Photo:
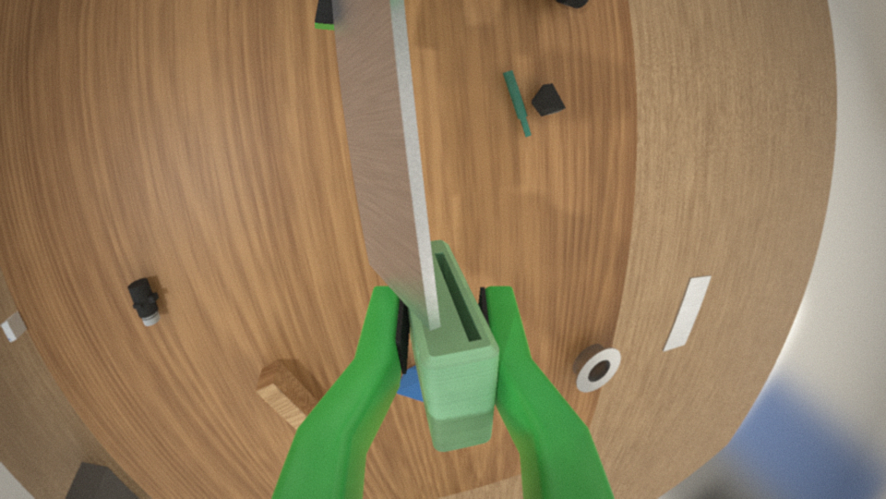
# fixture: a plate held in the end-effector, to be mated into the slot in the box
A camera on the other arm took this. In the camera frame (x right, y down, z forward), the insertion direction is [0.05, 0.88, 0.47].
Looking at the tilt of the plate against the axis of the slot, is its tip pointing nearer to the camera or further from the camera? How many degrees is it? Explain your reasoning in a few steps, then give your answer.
If it were straight, the plate would be seen about 56° from end-on
It's seen about 61° from end-on
Its tail end leans 61 - 56 = 5° further from the camera, so its tip points nearer to the camera
Answer: Nearer, 5°
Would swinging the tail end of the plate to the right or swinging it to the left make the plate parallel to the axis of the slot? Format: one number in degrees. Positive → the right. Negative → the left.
+2
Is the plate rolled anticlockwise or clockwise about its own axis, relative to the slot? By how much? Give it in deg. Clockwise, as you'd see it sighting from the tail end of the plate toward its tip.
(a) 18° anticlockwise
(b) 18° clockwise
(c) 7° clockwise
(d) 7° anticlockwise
a
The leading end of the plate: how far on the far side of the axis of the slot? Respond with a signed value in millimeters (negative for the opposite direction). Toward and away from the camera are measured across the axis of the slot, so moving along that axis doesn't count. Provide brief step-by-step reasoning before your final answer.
Tip at (398, 290), slot at (453, 288)
Gap along the axis ≈ 2.2 mm
Pushed straight in, it lands at (399, 297)
Its miss has a component of 3.2 px nearer to the camera
Scale that way ≈ 2.08 px/mm
Offset = 3.2 / 2.08 = 1.5 mm
Answer: -1.5
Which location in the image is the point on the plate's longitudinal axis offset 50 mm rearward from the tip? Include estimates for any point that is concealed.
(369, 98)
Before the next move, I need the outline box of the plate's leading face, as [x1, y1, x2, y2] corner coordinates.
[369, 262, 440, 331]
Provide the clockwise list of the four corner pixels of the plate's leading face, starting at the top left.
(369, 264), (376, 262), (440, 327), (430, 331)
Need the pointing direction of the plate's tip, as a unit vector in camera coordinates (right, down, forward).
[0.10, 0.91, 0.39]
